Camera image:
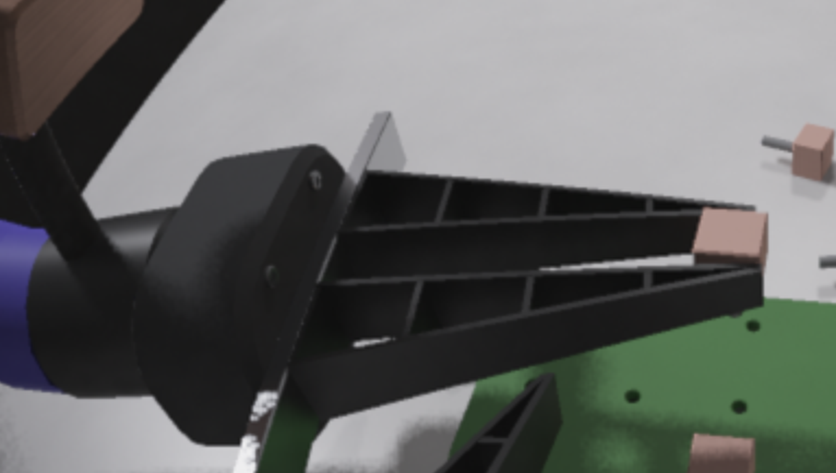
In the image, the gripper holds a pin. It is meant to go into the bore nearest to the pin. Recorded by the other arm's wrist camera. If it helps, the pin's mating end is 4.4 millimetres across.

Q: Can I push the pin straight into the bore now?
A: Yes. It's lined up and straight, so push it straight in.
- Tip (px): (735, 312)
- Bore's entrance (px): (739, 406)
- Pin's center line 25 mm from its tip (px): (731, 238)
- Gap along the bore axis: 39.6 mm
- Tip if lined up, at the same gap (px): (735, 312)
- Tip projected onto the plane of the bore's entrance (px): (739, 406)
